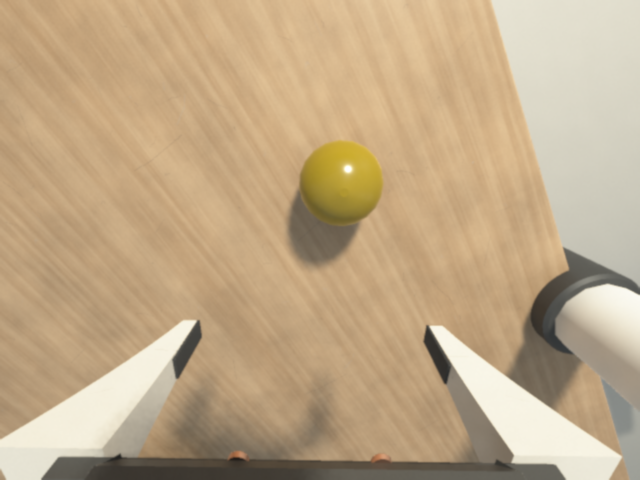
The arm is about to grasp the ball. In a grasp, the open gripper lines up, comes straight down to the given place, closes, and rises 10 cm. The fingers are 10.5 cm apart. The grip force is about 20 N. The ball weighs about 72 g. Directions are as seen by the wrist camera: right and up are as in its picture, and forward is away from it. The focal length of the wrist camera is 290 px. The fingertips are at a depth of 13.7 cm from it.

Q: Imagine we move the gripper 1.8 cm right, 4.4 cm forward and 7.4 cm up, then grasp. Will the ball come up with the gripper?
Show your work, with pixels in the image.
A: Open fingertips: (260, 188) and (428, 192)
Their height above the table: 6.5 cm
Way in: clear.
Between the pads: nothing. They close 0.4 cm short of it.
Answer: No

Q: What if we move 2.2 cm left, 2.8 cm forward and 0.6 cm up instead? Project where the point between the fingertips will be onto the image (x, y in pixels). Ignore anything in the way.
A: (275, 305)

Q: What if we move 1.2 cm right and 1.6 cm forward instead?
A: (337, 320)

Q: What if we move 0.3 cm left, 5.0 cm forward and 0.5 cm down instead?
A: (310, 313)

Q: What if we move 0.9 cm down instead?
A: (313, 349)

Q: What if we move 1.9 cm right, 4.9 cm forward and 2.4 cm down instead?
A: (344, 344)

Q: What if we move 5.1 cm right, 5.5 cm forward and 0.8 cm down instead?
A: (392, 317)

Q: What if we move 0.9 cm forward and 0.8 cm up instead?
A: (313, 309)

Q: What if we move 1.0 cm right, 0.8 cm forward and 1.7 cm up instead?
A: (334, 290)
